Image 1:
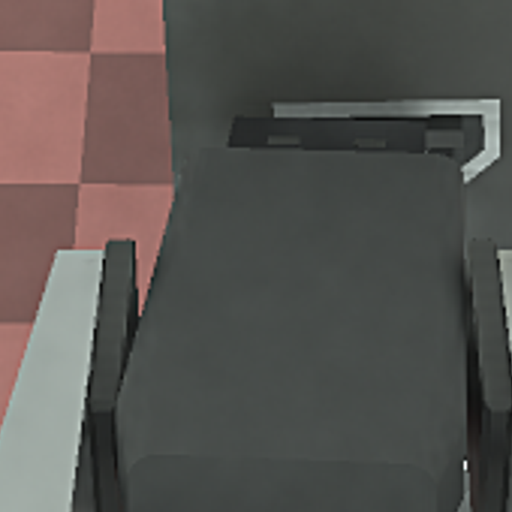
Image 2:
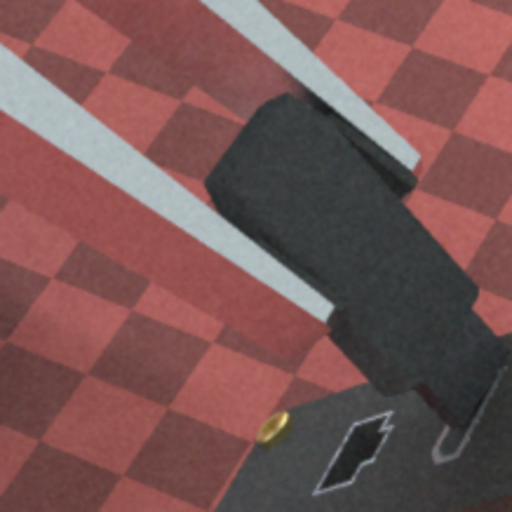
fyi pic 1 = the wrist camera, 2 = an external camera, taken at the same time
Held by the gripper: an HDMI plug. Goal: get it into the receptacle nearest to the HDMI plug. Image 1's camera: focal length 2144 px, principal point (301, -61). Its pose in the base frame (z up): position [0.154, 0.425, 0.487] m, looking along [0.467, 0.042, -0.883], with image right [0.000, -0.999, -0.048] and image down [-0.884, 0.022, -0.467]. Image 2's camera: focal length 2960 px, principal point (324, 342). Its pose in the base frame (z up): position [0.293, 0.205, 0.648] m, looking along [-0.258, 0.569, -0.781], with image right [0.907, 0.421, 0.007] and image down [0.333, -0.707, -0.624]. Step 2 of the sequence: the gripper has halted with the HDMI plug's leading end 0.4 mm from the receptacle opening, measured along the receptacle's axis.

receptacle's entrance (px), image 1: (387, 145)
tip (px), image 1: (330, 145)
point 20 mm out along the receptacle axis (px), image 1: (388, 274)
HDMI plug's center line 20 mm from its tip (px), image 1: (313, 276)
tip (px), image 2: (477, 392)
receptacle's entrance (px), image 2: (465, 417)
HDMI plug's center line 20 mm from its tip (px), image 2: (380, 285)
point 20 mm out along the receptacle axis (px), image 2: (365, 314)
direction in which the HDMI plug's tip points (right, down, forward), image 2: [0.64, 0.69, 0.32]
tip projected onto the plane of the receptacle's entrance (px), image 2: (479, 394)
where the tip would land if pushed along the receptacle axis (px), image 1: (330, 143)
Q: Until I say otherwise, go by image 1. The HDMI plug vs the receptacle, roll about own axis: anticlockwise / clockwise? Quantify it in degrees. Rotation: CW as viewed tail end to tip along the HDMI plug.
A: 2 deg clockwise
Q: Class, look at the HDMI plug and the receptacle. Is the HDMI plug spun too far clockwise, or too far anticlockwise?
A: clockwise
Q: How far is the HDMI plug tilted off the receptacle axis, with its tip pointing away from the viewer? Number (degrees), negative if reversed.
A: 0
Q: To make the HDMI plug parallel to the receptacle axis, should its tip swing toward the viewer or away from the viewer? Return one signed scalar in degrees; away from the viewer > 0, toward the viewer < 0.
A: 0
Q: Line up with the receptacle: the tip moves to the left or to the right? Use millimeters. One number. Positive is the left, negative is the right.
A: -4
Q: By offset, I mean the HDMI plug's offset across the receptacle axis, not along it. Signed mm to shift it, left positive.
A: -4 mm
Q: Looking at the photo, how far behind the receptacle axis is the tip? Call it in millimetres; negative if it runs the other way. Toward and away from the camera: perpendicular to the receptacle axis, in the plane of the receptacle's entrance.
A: 0
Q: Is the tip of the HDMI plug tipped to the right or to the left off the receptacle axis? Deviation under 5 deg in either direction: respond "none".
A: none
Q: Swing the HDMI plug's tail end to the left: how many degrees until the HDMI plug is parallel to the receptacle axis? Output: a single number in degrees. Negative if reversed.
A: -2
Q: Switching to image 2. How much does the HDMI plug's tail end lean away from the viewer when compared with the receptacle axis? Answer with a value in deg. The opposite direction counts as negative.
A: +1
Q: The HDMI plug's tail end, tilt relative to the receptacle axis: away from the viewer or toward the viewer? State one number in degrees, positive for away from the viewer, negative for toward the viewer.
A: +1
